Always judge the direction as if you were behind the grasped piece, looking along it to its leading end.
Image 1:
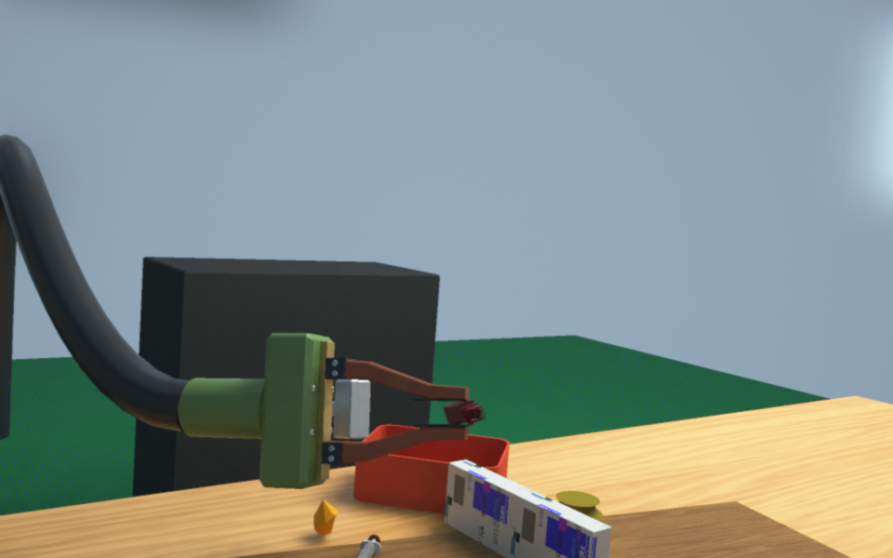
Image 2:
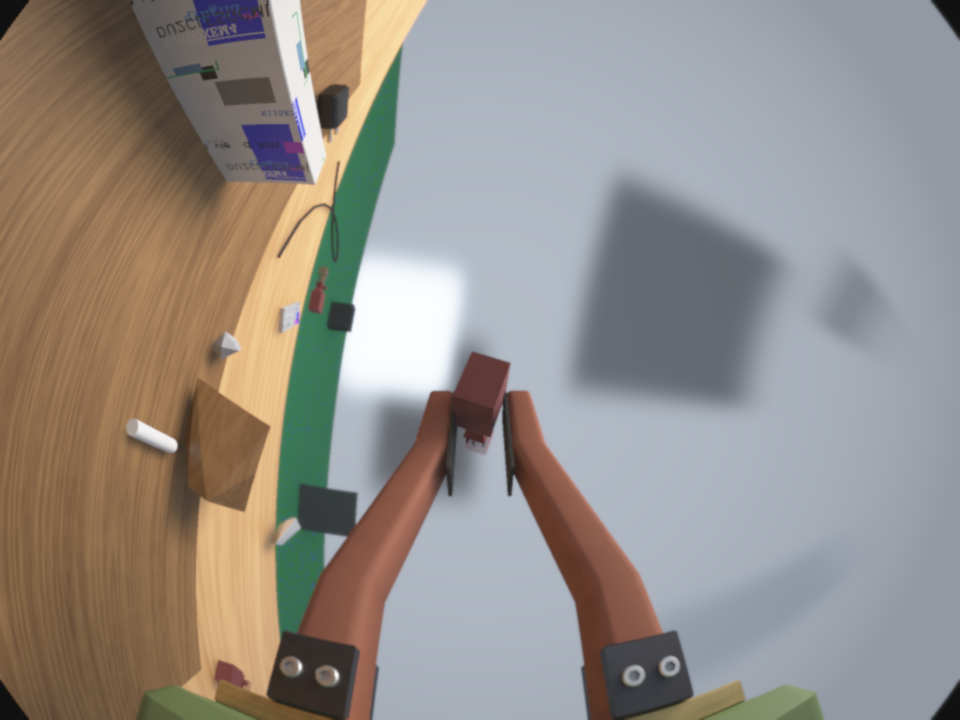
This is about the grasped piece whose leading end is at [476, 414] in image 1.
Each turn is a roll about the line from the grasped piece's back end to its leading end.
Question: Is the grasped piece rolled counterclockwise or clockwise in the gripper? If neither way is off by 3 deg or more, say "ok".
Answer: clockwise
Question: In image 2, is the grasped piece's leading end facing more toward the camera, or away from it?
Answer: away
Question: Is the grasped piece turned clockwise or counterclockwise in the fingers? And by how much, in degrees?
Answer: clockwise, 19 deg
